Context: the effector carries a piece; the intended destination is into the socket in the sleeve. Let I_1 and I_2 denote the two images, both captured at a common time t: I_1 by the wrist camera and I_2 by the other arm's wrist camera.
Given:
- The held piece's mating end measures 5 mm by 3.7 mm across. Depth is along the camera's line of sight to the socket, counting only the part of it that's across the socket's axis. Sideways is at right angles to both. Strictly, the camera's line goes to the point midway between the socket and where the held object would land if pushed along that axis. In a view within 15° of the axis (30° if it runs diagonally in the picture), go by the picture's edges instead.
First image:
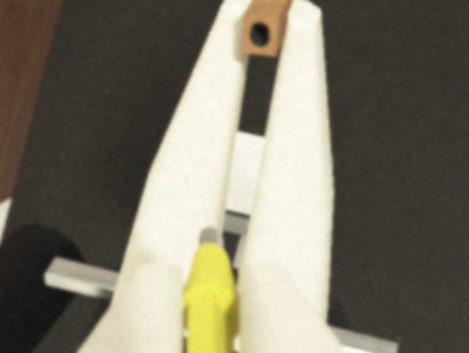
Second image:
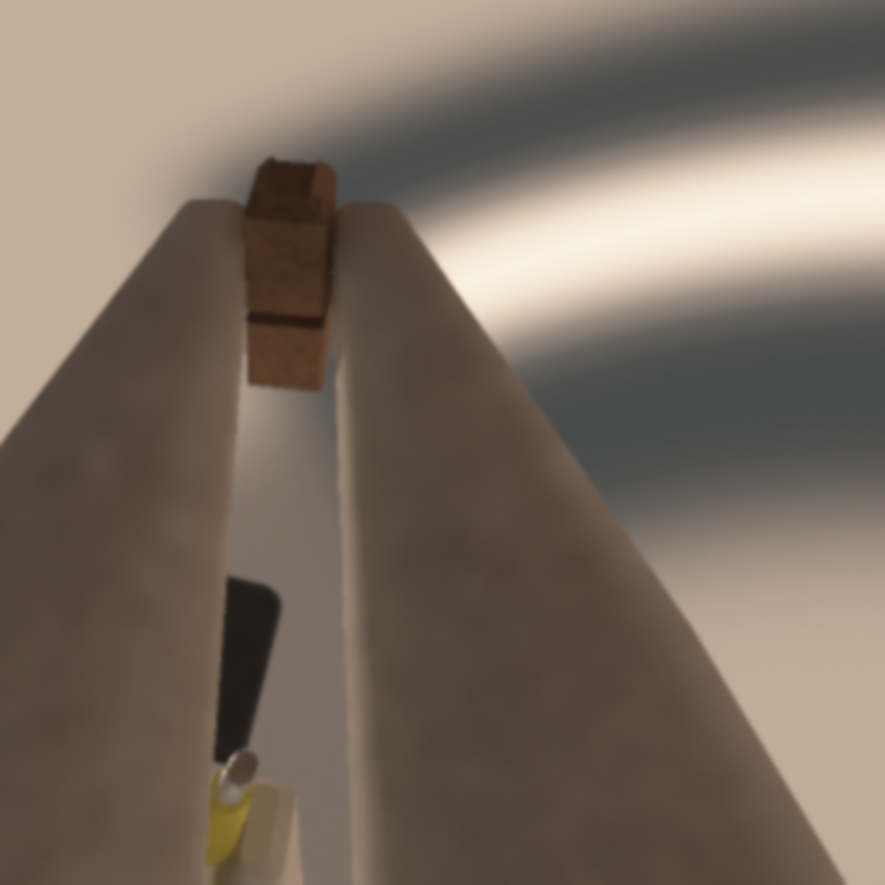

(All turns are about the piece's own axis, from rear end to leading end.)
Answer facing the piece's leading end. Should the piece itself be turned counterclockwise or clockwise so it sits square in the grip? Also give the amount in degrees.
21.8° counterclockwise

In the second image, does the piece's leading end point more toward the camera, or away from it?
toward
